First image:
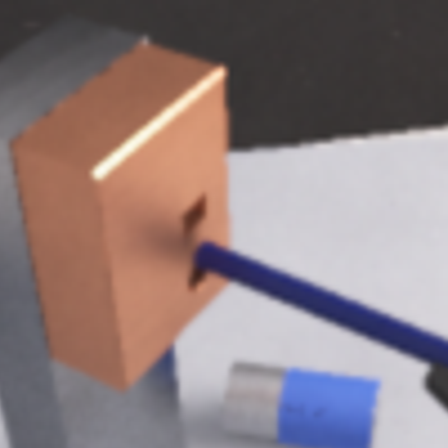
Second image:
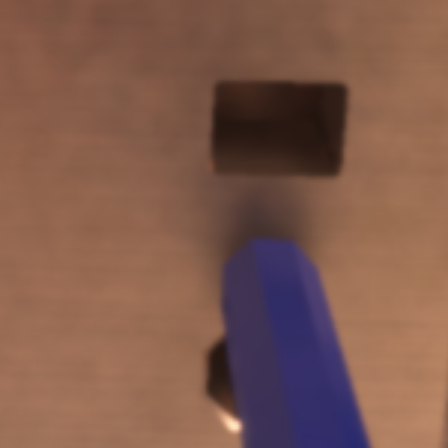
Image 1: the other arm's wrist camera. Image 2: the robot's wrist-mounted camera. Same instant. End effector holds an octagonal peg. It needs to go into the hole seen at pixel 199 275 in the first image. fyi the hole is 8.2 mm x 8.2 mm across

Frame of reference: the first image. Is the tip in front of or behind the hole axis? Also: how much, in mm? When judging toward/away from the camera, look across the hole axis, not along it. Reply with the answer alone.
5.7 mm in front

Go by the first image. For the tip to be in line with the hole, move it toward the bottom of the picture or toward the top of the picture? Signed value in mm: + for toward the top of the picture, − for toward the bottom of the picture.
-5.2

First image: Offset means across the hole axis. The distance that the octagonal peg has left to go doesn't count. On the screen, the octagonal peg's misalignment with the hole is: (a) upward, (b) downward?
(a) upward

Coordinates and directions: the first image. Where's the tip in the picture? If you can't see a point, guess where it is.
[202, 253]

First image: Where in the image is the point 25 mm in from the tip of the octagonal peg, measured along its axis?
[289, 289]

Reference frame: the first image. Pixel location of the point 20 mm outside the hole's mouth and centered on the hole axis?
[266, 303]

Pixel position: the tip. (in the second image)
[268, 285]

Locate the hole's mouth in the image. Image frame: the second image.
[260, 375]

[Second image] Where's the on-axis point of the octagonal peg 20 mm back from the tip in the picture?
[288, 373]

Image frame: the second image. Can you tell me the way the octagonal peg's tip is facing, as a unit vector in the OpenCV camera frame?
[0.08, -0.40, 0.91]

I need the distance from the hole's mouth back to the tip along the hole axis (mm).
1.4

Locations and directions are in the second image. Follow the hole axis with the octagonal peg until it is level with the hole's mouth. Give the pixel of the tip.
[267, 279]

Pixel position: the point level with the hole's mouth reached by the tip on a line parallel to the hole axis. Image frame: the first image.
[197, 251]
